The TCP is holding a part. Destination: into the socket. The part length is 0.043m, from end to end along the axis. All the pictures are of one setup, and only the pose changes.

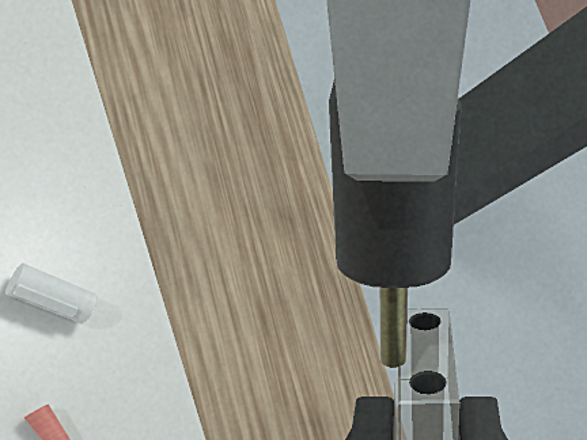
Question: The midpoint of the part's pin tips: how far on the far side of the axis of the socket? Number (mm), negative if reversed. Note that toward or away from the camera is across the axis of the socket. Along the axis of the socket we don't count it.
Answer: 1
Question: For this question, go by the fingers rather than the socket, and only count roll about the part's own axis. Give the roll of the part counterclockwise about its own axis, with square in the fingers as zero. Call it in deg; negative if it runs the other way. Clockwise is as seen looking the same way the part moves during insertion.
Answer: 0
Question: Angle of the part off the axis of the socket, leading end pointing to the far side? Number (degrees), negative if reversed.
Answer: -1
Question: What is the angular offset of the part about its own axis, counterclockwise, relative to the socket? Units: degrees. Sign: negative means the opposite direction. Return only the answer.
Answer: 2
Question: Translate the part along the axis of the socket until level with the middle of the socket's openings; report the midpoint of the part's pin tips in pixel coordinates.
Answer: (392, 348)

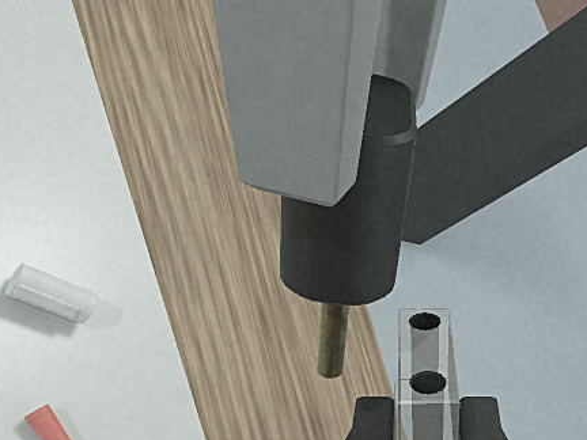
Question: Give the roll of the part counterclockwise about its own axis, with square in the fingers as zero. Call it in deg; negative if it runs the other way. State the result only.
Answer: 14
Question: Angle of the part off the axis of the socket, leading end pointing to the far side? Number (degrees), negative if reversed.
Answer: 2
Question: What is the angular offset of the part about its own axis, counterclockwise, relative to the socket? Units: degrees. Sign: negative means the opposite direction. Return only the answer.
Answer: 0
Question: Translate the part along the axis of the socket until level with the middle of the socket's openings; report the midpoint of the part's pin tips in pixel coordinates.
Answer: (335, 350)

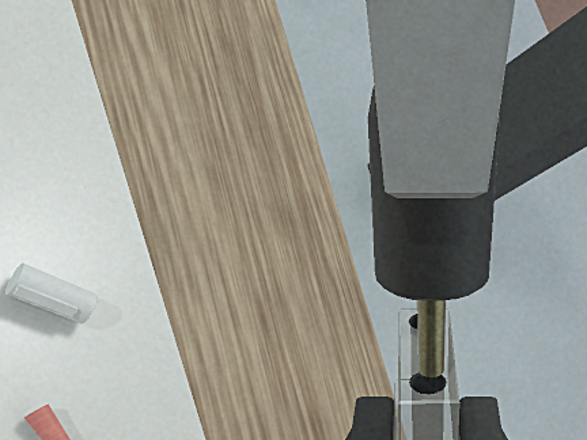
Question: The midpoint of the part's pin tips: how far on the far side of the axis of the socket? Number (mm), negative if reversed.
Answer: 0
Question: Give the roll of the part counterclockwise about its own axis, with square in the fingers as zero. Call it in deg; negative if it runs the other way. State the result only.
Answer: 0
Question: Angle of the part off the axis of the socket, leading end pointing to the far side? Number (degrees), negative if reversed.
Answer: 0
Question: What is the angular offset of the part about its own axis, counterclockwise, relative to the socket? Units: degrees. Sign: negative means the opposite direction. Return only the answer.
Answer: 0
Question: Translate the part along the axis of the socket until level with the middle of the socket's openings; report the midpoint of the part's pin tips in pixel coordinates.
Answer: (429, 349)

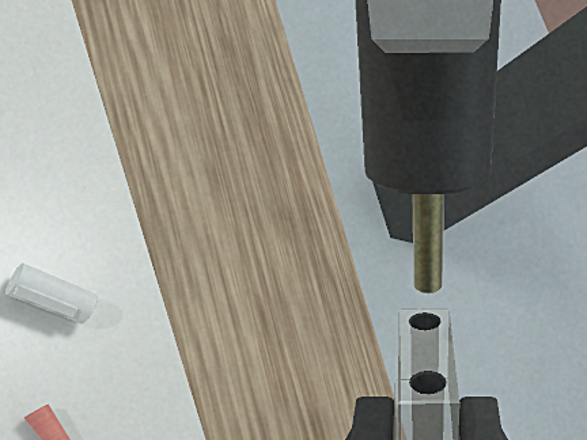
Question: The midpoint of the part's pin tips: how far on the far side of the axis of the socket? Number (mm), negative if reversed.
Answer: 0
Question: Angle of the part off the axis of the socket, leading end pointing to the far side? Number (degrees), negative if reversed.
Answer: 0
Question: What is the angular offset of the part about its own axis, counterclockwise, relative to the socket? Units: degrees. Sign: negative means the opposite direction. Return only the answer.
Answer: 0
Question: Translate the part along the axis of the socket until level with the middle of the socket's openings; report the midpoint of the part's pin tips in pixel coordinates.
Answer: (426, 349)

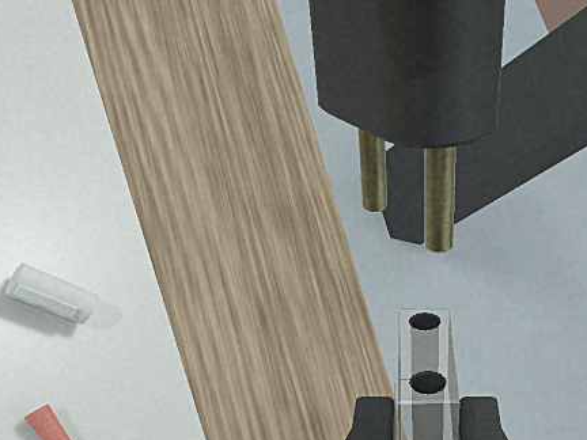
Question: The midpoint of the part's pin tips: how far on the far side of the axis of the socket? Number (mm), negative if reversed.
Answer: 2
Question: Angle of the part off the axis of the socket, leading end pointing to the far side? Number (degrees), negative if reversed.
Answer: 0
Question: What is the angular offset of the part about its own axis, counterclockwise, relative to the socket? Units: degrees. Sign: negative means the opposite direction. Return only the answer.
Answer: 33
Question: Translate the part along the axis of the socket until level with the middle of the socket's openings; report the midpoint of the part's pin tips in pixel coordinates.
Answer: (407, 344)

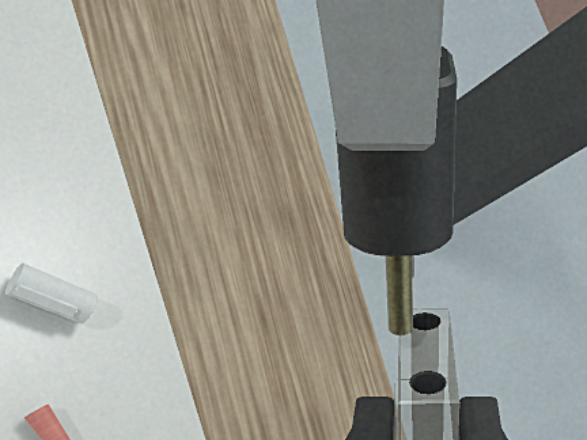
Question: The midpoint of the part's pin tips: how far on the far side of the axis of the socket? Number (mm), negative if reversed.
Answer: 8
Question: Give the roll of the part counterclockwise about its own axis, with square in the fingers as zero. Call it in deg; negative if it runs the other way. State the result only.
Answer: 1
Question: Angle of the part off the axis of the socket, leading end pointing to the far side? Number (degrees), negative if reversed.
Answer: 0
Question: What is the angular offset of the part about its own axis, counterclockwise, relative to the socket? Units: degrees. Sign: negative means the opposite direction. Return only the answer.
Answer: -1
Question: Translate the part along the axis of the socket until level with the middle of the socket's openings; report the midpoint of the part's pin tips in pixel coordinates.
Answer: (402, 326)

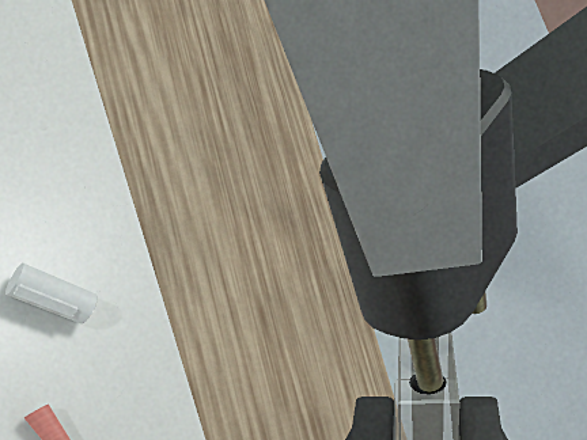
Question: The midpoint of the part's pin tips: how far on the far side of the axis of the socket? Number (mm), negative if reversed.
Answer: -2
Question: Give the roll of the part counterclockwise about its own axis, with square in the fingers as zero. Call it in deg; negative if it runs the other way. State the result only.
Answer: -28
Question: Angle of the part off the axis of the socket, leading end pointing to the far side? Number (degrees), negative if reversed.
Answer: 12
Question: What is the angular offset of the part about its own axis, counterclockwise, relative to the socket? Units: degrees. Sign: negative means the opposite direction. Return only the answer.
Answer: -29
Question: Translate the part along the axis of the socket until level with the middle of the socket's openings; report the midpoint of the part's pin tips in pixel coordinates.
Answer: (453, 358)

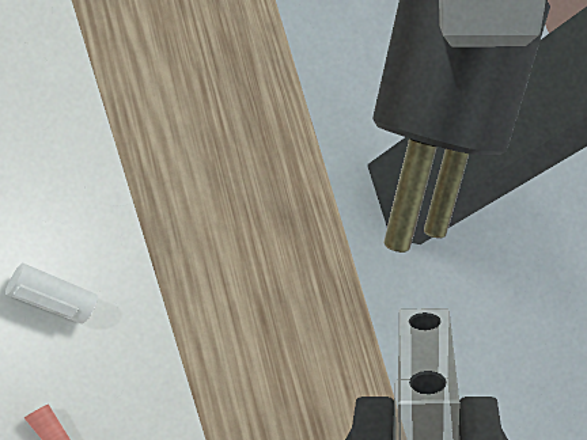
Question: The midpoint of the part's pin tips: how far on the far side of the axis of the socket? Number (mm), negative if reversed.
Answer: 6
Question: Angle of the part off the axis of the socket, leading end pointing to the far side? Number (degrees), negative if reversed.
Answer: -13
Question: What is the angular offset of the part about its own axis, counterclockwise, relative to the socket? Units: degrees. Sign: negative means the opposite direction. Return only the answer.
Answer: -24
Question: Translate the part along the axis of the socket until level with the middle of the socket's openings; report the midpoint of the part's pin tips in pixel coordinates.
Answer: (417, 330)
